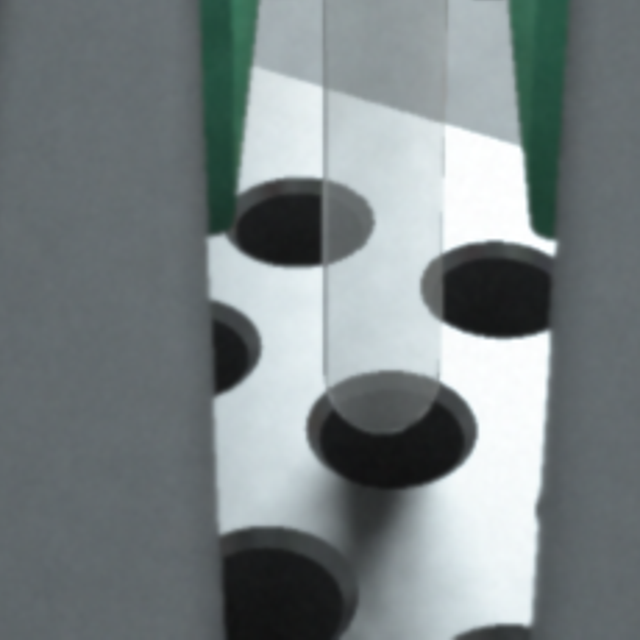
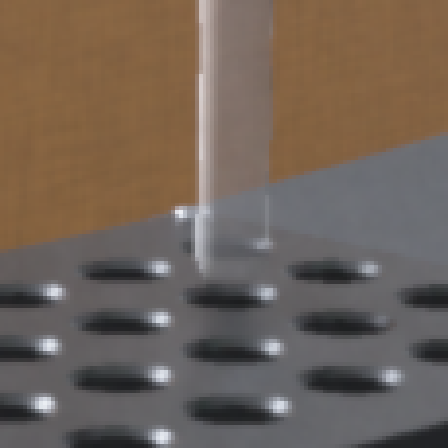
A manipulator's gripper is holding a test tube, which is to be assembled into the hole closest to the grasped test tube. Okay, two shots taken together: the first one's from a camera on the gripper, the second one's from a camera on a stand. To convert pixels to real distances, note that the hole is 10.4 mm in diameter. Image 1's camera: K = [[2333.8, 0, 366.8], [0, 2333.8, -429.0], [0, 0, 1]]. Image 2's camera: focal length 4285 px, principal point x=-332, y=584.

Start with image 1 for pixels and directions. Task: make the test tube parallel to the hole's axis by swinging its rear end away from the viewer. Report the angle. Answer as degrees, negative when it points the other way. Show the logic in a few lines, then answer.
If it were straight, the test tube would be seen about 50° from end-on
It's seen about 50° from end-on
Its rear end leans 50 - 50 = 0°
=> 0
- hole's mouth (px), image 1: x=392, y=427
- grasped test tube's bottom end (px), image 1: x=381, y=417
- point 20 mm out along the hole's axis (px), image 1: x=395, y=189
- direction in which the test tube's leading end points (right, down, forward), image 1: [0.00, 0.94, 0.34]
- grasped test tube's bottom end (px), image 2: x=231, y=288
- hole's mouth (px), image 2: x=230, y=296
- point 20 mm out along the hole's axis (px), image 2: x=233, y=130
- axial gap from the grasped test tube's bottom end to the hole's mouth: 1.2 mm
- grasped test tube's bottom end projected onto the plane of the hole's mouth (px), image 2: x=231, y=298
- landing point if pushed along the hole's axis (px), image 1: x=381, y=430
